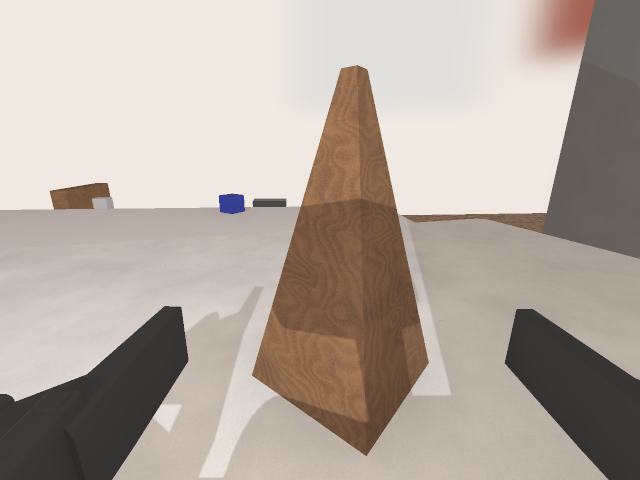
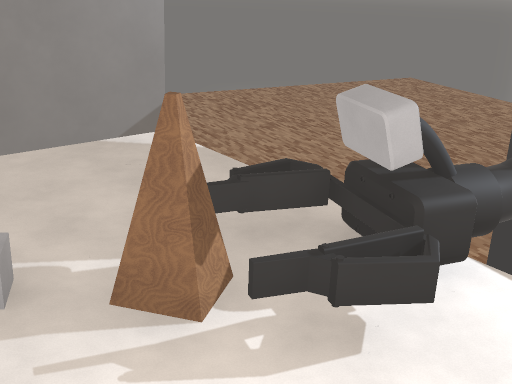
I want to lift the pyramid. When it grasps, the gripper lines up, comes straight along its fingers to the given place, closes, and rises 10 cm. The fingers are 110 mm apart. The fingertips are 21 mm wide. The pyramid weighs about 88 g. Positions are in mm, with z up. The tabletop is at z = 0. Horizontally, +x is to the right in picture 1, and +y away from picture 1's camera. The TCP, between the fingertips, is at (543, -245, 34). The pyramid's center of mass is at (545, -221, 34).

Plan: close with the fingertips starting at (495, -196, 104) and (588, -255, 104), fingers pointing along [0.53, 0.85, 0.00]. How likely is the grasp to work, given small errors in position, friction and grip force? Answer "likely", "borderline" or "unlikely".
borderline
